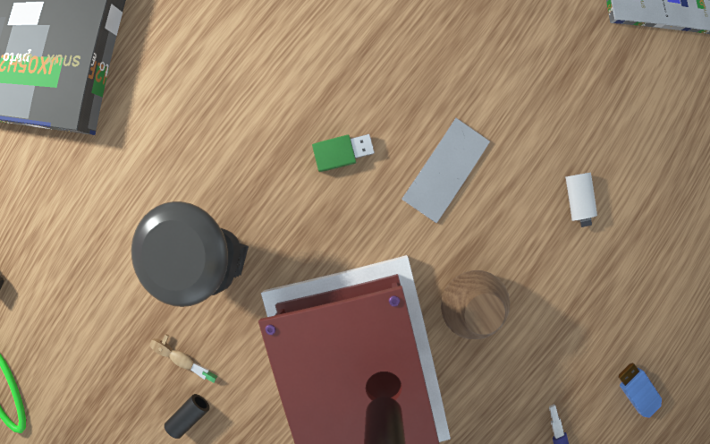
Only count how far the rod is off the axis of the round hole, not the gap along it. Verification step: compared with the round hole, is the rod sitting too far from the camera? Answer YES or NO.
YES
